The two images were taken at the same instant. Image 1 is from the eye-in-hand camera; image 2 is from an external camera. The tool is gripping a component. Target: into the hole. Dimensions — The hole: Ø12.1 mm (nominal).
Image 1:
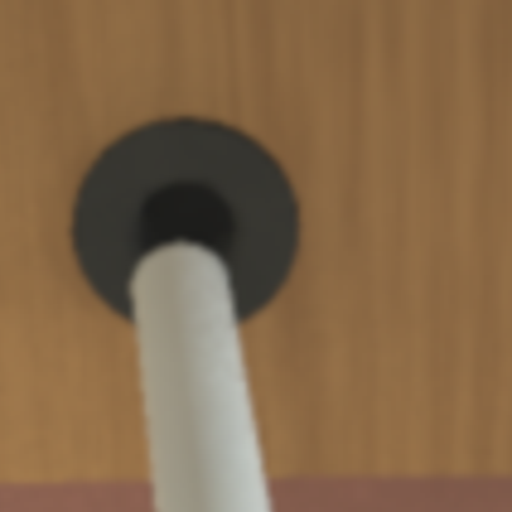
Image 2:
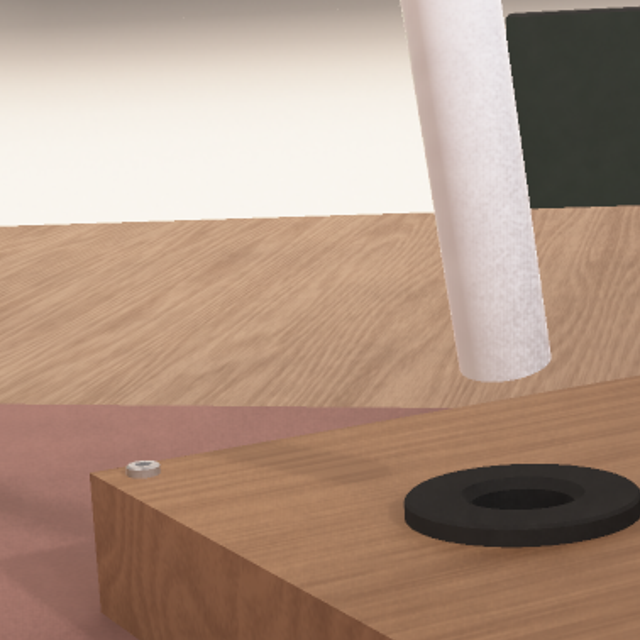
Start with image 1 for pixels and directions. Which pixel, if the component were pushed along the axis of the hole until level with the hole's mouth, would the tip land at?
[187, 245]

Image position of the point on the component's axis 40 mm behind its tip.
[208, 487]

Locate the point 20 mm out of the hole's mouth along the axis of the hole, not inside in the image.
[174, 282]

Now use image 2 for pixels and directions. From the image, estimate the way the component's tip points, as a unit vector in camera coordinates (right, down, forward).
[0.17, 0.91, 0.38]

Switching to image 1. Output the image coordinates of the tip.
[179, 285]

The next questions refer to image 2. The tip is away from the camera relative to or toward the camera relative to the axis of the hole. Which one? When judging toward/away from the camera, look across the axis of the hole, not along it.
toward

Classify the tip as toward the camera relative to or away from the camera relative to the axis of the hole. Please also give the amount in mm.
toward, 1.2 mm

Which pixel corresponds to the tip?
[505, 362]

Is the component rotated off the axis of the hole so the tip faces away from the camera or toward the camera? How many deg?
away, 12.0°

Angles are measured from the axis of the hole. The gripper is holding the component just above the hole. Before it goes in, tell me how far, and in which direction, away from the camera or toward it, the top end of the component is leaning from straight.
12.0 degrees, toward the camera

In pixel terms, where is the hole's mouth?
[522, 492]

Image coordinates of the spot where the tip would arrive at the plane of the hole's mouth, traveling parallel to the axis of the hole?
[510, 495]

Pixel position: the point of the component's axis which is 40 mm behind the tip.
[453, 20]

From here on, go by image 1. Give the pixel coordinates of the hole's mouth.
[185, 231]

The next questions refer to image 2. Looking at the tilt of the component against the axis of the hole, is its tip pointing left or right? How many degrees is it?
right, 5.8°

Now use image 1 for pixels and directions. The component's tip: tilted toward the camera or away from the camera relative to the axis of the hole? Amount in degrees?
toward, 9.6°

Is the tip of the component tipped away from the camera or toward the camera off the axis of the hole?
toward
